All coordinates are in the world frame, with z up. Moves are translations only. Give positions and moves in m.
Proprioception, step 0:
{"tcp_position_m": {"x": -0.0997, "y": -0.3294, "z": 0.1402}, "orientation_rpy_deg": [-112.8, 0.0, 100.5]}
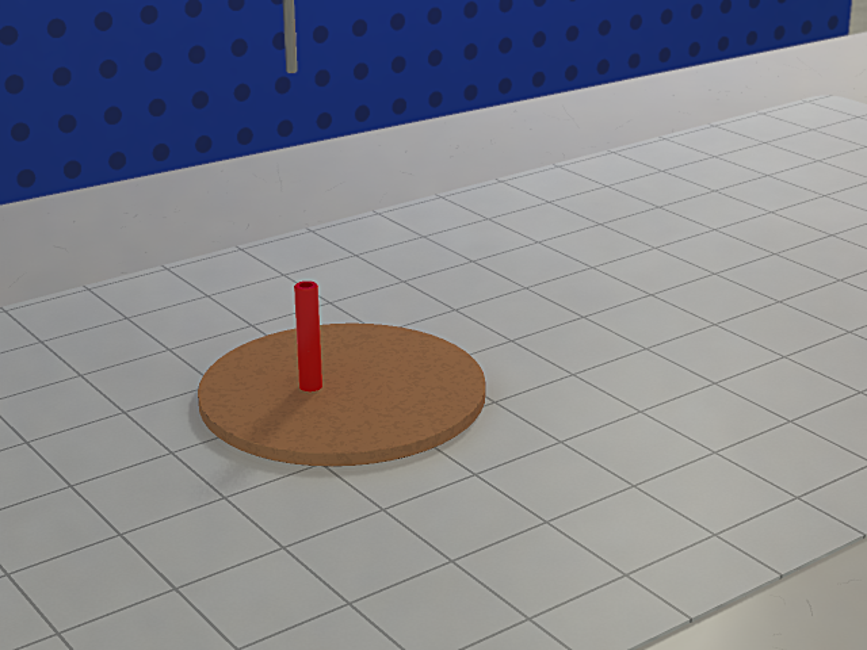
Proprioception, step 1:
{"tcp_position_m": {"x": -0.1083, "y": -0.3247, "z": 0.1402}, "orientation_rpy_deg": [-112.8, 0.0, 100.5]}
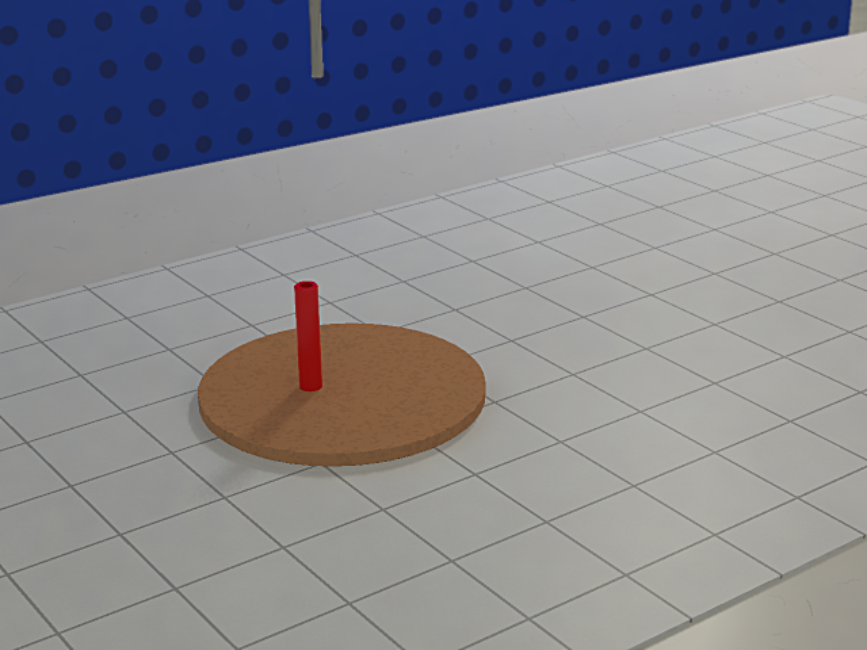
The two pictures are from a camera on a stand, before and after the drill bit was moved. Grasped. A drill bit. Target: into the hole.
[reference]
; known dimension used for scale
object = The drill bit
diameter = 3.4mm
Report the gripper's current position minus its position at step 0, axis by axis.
{"x": -0.0086, "y": 0.0047, "z": 0.0000}
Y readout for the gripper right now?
-0.3247 m
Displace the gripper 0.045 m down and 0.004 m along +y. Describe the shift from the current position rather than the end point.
{"x": 0.0000, "y": 0.0040, "z": -0.0450}
